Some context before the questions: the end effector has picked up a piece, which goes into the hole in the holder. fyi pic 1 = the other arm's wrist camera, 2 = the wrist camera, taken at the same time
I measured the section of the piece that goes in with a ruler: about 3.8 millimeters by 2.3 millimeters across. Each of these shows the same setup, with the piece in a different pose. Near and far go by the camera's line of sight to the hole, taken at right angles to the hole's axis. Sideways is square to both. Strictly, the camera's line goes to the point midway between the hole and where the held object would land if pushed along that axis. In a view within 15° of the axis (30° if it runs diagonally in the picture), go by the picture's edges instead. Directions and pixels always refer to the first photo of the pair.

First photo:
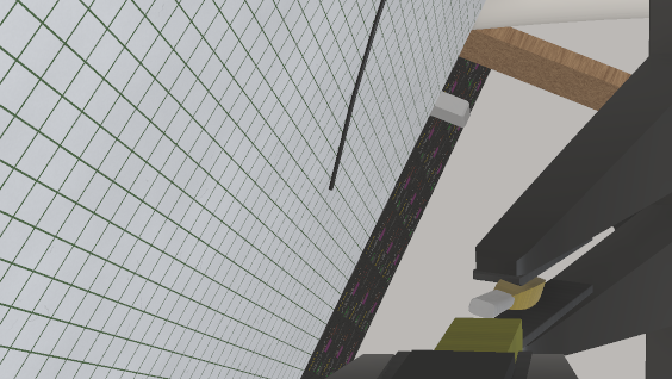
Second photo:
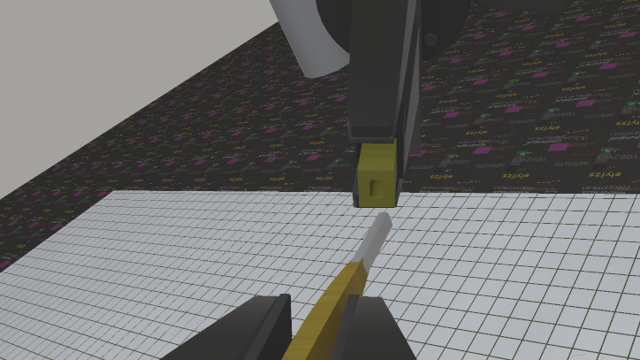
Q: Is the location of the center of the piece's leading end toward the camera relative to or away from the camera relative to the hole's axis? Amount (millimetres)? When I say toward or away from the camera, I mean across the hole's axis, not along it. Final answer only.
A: toward, 0.8 mm

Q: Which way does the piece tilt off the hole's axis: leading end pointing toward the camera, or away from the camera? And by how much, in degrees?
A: toward, 13°

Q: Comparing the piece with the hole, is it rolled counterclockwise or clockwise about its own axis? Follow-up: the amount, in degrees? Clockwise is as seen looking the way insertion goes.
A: counterclockwise, 17°

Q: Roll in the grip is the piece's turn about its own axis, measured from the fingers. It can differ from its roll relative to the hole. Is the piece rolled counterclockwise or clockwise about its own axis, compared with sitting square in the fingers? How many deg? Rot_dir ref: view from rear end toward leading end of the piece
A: counterclockwise, 17°

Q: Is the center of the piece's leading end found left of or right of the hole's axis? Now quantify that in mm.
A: left, 3.2 mm

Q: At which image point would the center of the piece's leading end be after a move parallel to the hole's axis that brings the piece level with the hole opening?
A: (470, 328)

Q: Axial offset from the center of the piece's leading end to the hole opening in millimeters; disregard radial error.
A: 7.4 mm

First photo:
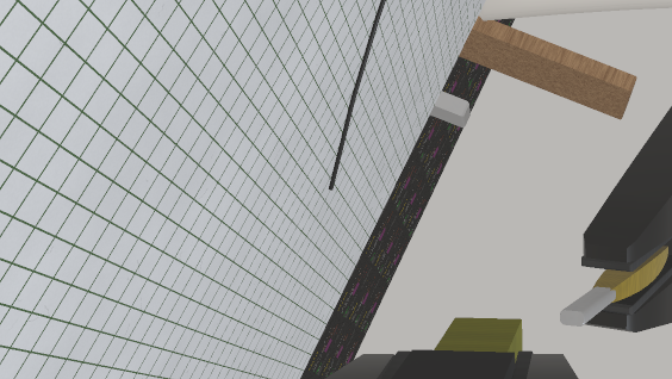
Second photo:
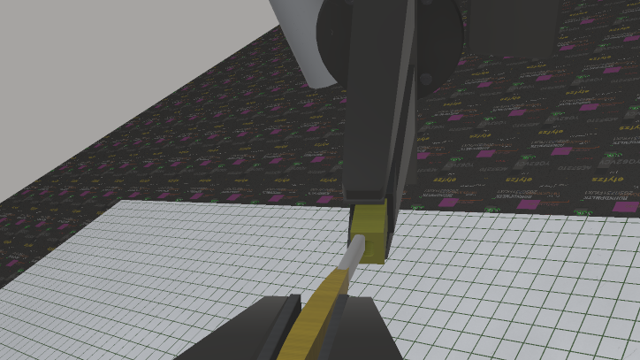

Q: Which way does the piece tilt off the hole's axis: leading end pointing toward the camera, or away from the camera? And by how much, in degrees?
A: toward, 1°

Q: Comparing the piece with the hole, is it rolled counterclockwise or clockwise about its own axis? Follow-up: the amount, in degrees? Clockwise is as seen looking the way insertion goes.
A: 0°

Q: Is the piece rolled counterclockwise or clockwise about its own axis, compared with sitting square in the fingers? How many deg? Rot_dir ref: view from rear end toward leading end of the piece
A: clockwise, 1°

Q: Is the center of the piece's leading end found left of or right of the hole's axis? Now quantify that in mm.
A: right, 9.3 mm

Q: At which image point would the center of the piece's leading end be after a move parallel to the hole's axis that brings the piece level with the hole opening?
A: (563, 348)

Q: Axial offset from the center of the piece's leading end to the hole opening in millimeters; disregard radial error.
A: 11.0 mm

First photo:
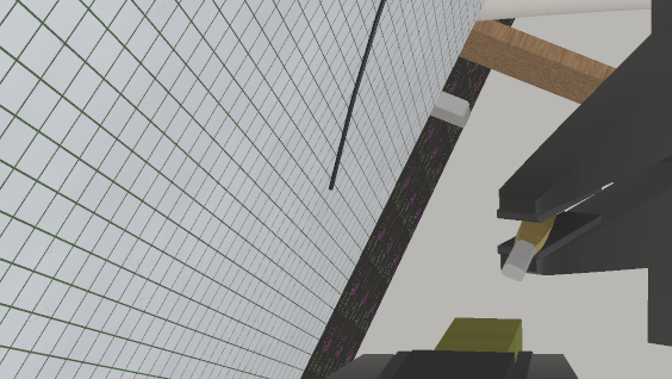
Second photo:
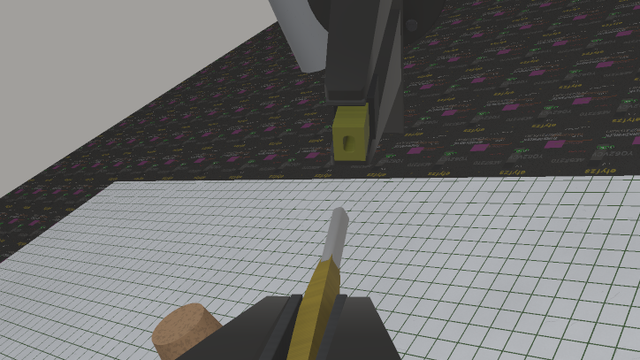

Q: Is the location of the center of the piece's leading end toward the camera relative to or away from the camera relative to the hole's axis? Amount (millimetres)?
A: toward, 0.4 mm

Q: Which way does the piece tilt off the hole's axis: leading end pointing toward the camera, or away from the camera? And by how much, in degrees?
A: toward, 2°

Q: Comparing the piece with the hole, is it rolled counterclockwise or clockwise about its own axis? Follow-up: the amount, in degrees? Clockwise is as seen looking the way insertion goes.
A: counterclockwise, 23°

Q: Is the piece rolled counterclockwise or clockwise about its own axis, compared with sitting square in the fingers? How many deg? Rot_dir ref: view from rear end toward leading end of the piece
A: counterclockwise, 23°

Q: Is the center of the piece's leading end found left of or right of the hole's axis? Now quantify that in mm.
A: left, 1.8 mm

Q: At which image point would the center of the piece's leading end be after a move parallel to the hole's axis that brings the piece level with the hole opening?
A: (478, 336)

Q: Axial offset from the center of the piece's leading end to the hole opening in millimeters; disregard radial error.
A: 27.1 mm

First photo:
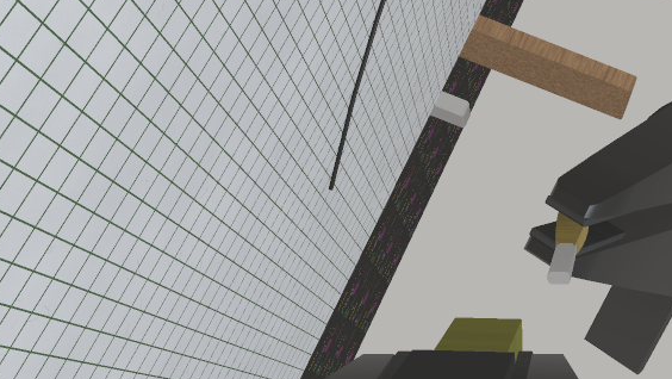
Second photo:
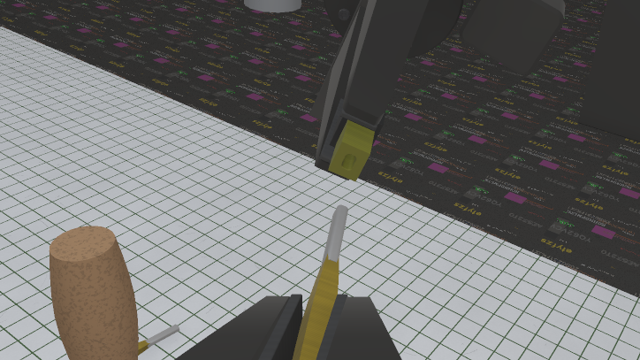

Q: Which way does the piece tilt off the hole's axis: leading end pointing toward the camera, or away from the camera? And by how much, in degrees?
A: away, 1°

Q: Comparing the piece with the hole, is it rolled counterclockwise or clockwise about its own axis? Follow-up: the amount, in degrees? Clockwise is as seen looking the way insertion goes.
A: 0°

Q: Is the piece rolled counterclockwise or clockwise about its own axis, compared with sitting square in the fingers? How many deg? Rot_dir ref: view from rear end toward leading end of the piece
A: clockwise, 26°

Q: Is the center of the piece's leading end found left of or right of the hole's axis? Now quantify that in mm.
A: right, 5.4 mm

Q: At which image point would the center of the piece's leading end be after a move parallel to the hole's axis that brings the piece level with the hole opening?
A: (533, 347)

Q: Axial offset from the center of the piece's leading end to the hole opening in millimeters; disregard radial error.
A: 28.9 mm
